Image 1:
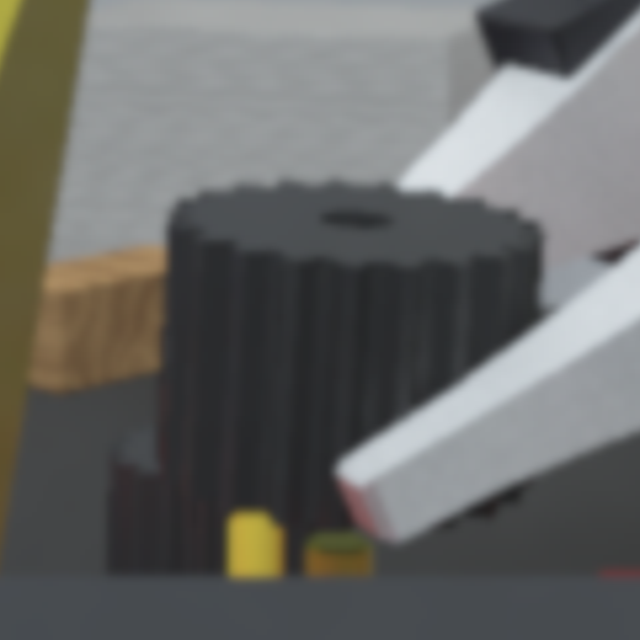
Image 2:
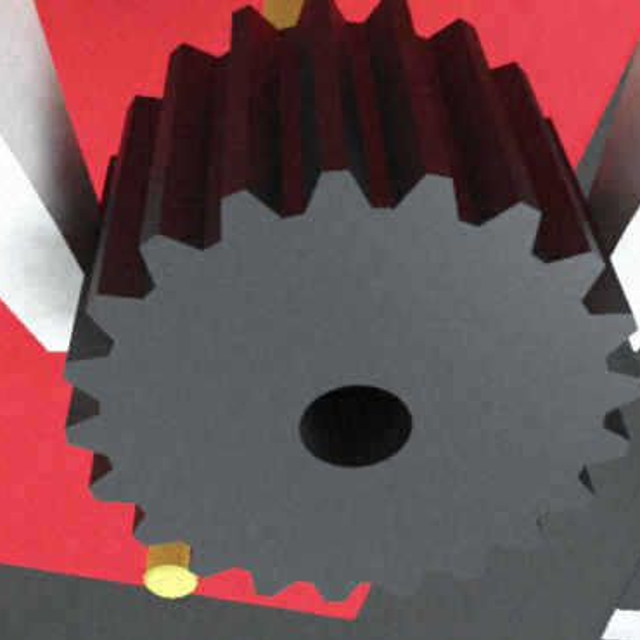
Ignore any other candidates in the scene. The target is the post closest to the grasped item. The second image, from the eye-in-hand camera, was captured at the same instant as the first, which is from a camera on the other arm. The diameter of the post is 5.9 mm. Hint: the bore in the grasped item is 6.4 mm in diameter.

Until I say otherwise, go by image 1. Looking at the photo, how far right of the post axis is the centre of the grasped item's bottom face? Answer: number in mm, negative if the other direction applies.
0
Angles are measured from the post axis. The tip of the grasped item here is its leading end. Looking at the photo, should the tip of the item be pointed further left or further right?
It should be pointed further right.
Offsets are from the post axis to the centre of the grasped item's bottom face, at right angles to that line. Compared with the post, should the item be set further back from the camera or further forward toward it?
Further back
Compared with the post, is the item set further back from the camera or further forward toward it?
Further forward
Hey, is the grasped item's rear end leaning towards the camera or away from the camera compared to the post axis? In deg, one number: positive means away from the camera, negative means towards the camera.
-2
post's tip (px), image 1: (339, 540)
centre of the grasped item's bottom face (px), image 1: (342, 468)
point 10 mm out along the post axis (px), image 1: (340, 426)
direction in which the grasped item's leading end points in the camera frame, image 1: [-0.06, 1.00, 0.05]
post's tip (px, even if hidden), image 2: (285, 144)
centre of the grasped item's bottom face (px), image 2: (336, 219)
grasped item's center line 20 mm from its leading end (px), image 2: (354, 407)
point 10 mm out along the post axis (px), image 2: (279, 219)
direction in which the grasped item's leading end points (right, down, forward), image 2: [-0.05, -0.69, 0.72]
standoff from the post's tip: 8 mm
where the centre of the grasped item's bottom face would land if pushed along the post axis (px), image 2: (337, 163)
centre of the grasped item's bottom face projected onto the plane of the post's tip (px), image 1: (341, 555)
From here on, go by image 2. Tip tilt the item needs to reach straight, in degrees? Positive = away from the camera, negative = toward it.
-2°
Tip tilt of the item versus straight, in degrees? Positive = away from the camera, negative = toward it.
+2°
